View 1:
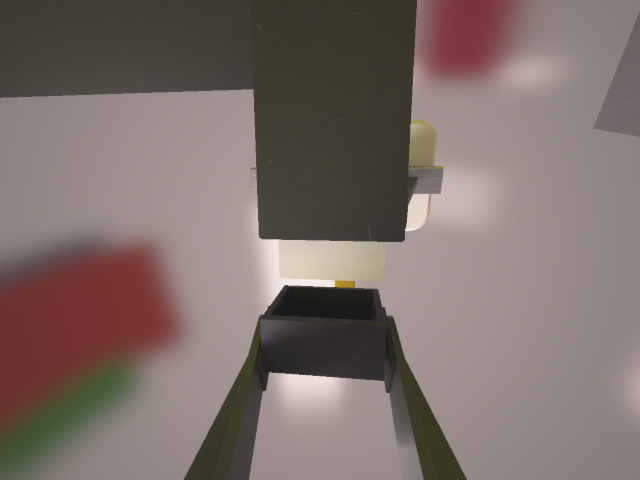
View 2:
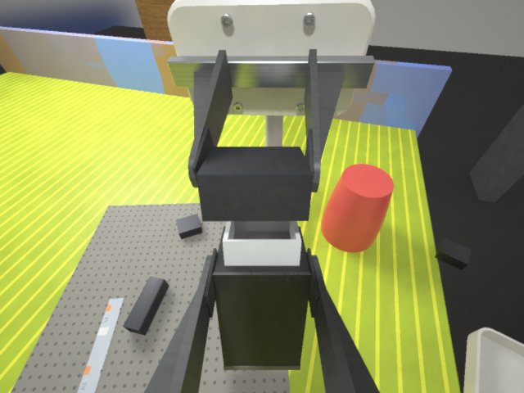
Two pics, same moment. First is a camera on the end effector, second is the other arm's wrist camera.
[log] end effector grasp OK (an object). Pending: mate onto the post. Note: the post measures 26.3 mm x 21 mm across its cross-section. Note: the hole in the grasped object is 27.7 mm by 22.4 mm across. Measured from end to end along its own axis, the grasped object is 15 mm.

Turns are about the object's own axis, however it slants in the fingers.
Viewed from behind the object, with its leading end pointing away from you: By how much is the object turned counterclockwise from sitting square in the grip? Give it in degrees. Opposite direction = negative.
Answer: 5.5
